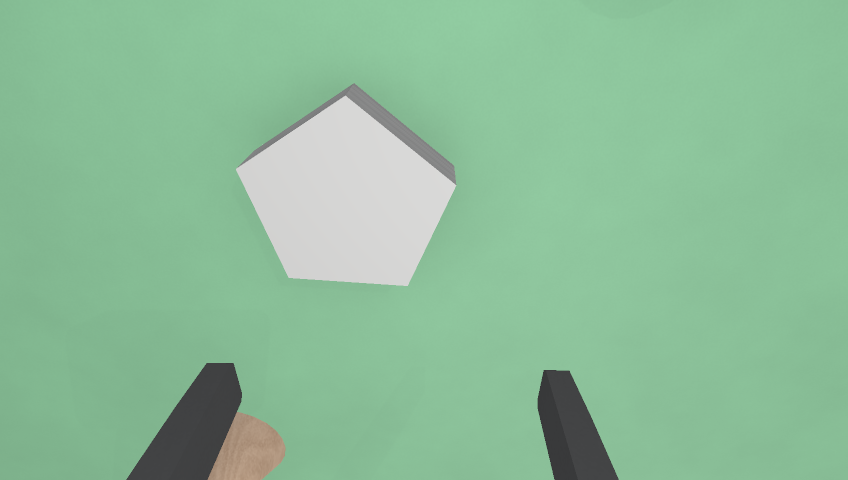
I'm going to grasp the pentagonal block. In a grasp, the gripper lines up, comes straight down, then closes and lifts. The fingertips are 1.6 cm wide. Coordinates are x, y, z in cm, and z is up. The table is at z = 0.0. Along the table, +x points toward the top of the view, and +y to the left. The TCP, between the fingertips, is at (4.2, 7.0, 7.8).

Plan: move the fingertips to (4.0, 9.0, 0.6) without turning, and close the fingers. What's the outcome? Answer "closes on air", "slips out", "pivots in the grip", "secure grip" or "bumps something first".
secure grip

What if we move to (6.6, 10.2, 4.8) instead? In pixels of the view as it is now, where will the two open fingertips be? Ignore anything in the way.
(156, 254) and (428, 259)

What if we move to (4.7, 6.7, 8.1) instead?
(240, 374) and (554, 381)
